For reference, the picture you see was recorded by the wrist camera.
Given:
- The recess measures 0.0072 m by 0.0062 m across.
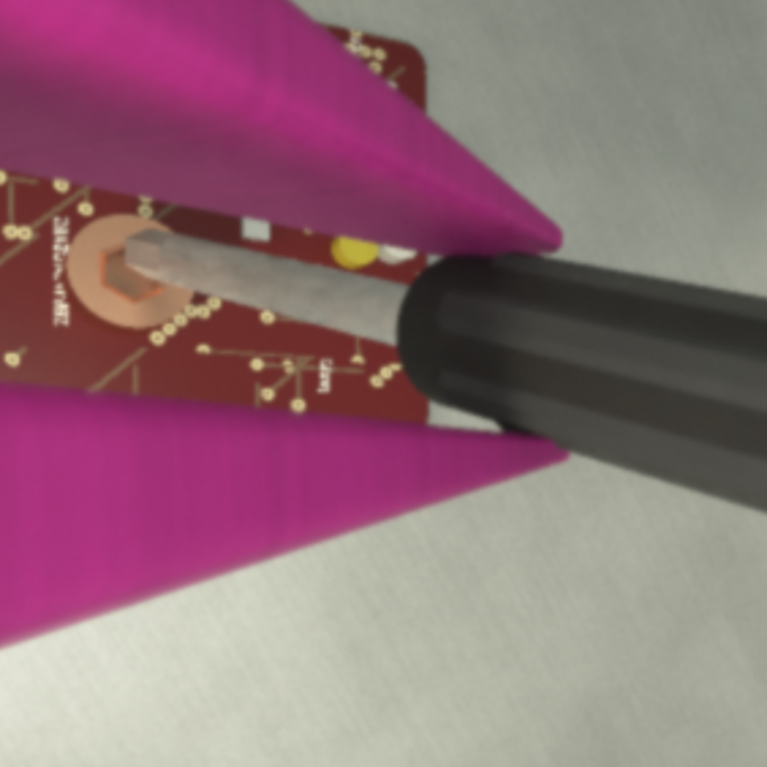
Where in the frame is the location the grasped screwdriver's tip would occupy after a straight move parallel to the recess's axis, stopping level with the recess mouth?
[139, 261]
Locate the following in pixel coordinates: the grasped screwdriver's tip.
[147, 252]
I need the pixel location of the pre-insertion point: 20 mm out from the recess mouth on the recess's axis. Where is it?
[157, 243]
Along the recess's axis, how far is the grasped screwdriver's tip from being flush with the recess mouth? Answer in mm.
Hard to tell when looking along the axis: probably 0 to 10 mm. A side view would help.
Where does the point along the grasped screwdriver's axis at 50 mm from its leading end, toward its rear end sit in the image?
[361, 305]
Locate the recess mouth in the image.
[133, 271]
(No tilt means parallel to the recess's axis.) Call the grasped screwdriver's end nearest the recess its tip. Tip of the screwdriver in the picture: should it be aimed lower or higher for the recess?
lower
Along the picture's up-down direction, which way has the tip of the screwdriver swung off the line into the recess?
Upward
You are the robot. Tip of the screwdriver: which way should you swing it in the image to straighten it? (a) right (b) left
a
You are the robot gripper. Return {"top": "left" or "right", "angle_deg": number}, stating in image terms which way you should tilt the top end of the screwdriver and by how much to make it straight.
{"top": "left", "angle_deg": 16}
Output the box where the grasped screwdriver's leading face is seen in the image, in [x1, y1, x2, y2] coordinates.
[123, 228, 169, 275]
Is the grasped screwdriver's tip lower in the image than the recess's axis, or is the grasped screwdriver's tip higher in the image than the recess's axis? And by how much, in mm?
Higher, 1 mm
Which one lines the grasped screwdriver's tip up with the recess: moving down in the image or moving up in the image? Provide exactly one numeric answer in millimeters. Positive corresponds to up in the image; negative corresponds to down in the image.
-1
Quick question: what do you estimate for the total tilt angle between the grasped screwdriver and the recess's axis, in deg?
21°
